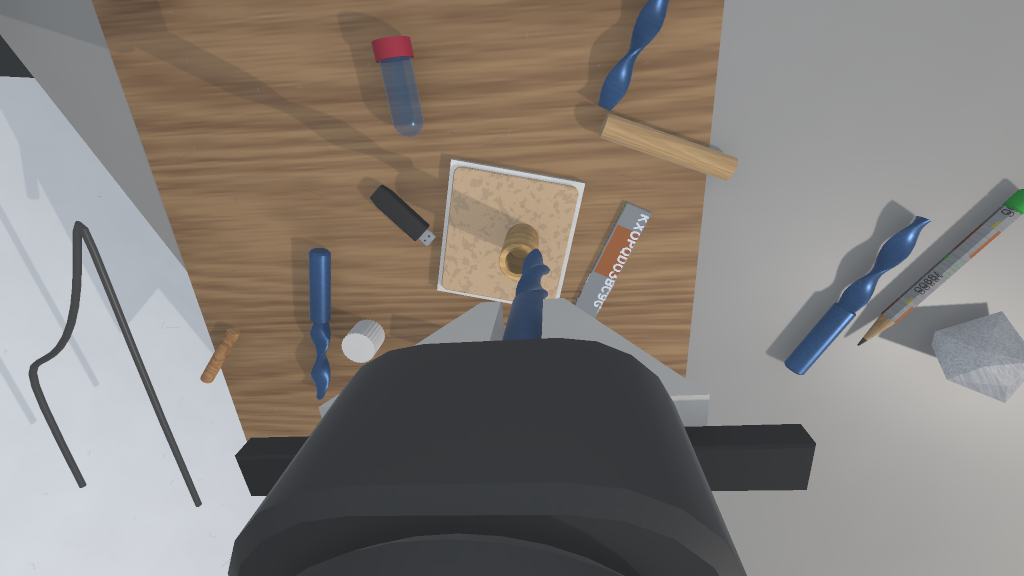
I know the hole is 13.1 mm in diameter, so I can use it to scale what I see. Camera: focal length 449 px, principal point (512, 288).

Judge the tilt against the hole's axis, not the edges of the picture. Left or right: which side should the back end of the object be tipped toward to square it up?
Right
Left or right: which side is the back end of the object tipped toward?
Left
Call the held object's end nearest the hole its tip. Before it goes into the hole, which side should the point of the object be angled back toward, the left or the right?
It should be angled back toward the left.
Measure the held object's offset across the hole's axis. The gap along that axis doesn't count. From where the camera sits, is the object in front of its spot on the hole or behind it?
in front
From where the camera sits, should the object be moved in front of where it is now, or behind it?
behind
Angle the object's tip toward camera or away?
toward
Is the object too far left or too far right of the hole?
right
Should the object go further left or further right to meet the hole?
left
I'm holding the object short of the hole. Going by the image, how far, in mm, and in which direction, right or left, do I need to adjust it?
9.1 mm, left
